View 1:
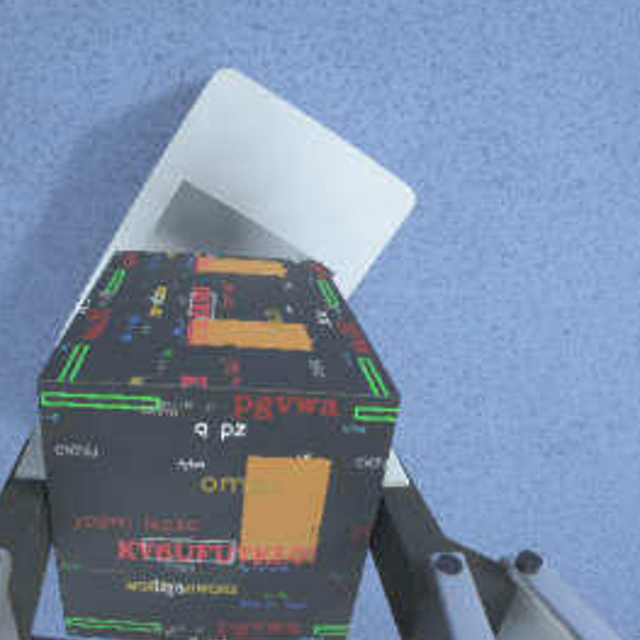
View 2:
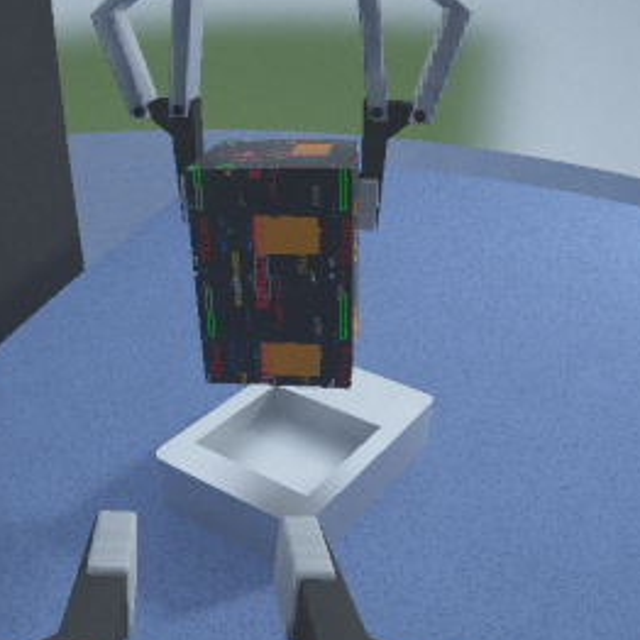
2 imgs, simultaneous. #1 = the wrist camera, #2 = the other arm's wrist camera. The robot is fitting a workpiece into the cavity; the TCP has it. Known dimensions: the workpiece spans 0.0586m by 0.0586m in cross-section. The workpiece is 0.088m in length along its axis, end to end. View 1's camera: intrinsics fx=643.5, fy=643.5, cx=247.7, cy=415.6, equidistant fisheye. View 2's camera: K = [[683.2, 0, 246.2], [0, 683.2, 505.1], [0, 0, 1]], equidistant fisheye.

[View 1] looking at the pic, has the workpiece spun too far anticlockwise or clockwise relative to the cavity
anticlockwise
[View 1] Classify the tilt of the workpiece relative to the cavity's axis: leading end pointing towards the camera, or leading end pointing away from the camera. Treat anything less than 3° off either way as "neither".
neither
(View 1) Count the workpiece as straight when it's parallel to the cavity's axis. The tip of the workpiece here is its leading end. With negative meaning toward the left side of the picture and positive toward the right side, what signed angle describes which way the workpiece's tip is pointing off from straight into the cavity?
+2°
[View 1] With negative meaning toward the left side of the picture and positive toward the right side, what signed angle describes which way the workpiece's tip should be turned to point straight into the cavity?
-2°
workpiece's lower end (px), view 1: (213, 349)
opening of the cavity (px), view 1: (214, 300)
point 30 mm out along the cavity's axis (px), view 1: (217, 330)
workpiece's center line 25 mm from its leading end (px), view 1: (212, 385)
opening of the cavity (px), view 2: (289, 434)
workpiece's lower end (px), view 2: (286, 352)
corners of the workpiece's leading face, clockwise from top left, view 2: (233, 322), (357, 326), (350, 389), (205, 383)
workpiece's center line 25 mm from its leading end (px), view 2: (284, 299)
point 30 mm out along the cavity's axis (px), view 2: (290, 379)
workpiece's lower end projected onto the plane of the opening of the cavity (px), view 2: (286, 434)
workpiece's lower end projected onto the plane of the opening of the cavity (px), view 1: (209, 301)
